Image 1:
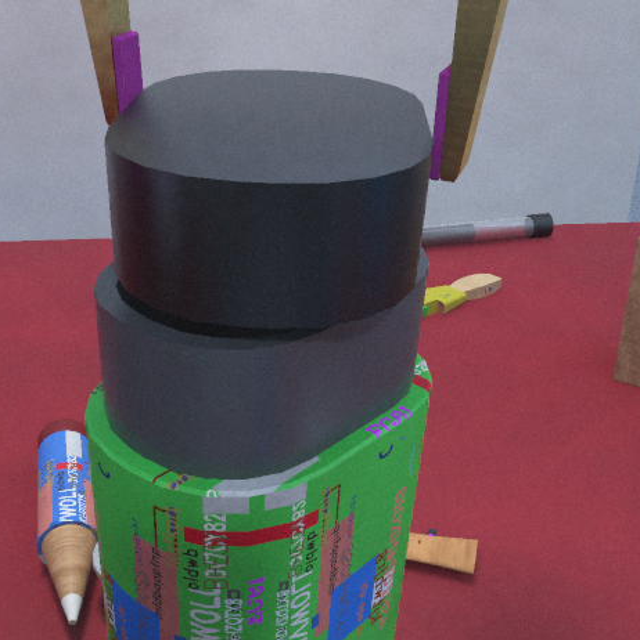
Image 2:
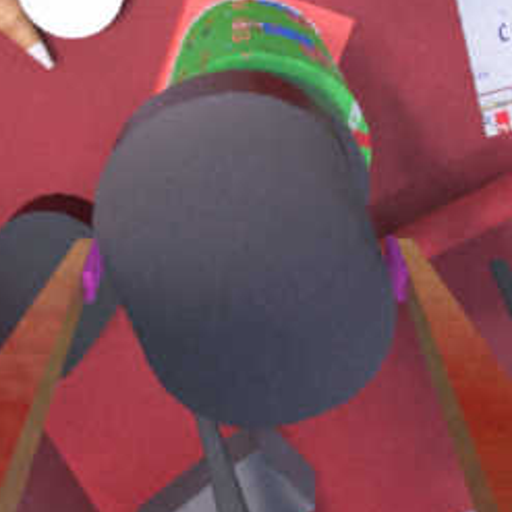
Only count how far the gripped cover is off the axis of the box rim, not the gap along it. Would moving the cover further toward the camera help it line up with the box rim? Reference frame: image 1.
Yes

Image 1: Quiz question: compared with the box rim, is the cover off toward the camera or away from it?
Away from it

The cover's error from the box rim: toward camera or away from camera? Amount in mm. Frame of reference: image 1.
Away from camera, 3 mm.

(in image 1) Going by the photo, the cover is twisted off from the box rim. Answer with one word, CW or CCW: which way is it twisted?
CCW

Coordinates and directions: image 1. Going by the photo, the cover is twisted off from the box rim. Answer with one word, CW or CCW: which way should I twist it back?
CW

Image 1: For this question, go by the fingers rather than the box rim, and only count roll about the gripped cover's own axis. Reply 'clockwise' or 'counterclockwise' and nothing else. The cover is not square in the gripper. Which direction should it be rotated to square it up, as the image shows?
clockwise

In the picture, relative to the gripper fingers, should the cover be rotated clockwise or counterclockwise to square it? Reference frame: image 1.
It should be rotated clockwise.

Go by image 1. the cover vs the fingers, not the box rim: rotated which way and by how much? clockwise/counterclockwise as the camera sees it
counterclockwise, 20°
